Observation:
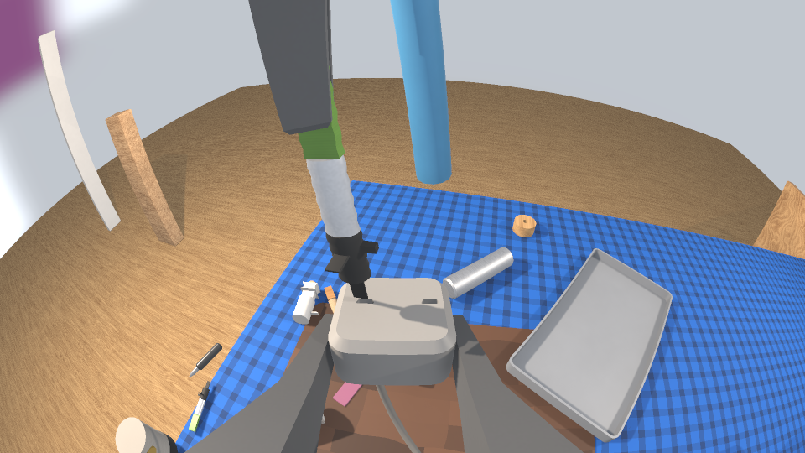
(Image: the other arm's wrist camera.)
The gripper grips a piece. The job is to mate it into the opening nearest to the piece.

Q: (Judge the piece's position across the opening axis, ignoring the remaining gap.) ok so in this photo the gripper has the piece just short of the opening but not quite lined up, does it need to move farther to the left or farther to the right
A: farther to the right
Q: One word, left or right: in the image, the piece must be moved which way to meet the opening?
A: right
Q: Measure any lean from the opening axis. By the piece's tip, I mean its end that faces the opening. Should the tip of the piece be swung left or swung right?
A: It should be swung left.
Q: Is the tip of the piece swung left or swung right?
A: It's swung right.
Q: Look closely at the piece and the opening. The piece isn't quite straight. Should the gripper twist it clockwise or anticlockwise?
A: anticlockwise
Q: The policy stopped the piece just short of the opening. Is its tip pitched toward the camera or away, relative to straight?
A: Its tip is pitched away from the camera.
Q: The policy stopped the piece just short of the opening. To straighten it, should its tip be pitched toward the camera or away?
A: Its tip should be pitched toward the camera.
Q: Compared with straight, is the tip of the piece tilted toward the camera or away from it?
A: The tip is tilted 10° away from the camera.
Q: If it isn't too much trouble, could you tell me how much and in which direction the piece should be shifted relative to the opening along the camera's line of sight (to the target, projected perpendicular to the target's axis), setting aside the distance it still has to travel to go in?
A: 1 mm toward the camera
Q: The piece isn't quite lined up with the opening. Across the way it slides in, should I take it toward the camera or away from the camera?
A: toward
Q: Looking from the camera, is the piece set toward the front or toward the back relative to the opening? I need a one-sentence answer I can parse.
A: It is set toward the back.
